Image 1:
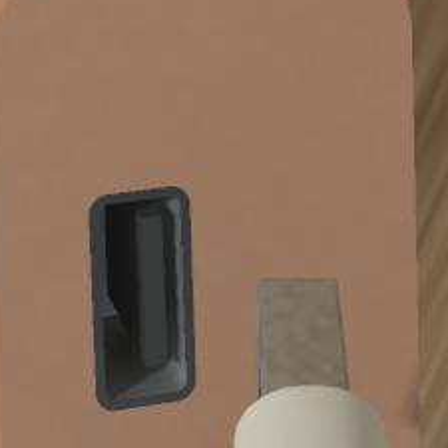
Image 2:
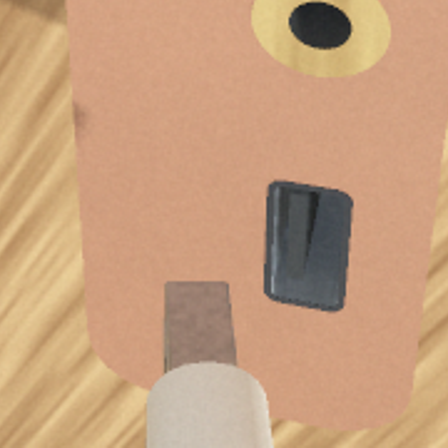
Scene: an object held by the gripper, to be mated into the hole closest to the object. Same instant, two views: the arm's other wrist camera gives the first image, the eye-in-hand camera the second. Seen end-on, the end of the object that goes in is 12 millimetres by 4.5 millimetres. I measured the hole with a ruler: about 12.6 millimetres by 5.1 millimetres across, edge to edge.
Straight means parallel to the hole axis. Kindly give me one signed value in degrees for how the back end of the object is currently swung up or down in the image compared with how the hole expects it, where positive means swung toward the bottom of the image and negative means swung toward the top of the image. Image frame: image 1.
+15.1°

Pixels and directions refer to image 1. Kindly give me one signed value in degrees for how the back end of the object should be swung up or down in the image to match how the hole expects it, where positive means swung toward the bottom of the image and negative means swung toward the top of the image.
-15.1°

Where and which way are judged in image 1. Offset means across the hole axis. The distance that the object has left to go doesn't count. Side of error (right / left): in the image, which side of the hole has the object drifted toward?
Right

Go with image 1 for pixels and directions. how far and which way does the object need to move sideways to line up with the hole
6.3 mm left

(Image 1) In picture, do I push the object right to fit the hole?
No

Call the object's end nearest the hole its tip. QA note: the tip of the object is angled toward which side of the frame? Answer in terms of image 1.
Right

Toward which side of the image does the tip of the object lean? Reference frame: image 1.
Right

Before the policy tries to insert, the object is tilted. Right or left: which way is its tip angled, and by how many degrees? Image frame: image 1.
Right, 14.2 degrees
